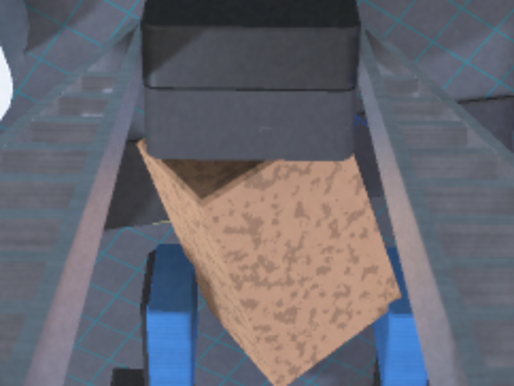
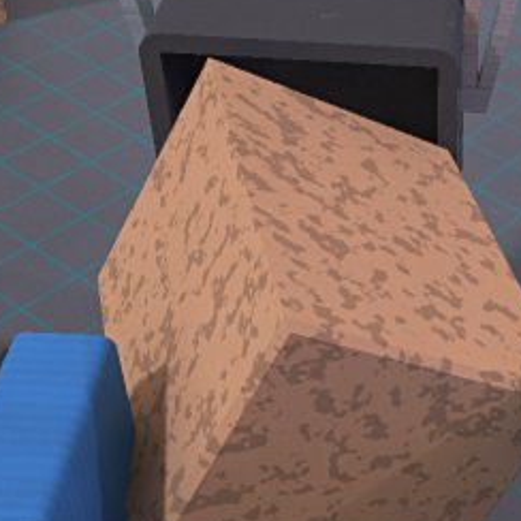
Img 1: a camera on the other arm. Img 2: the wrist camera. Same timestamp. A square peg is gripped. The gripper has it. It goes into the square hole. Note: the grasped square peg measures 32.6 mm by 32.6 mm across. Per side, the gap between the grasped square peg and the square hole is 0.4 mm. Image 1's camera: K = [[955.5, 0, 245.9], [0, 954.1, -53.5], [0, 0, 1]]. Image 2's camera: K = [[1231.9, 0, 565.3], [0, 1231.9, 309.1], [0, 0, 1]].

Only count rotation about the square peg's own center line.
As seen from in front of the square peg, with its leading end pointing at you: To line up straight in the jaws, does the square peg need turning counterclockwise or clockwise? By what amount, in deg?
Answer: 30° clockwise
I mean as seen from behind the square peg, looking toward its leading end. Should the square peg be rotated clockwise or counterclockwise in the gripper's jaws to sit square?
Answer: Counterclockwise
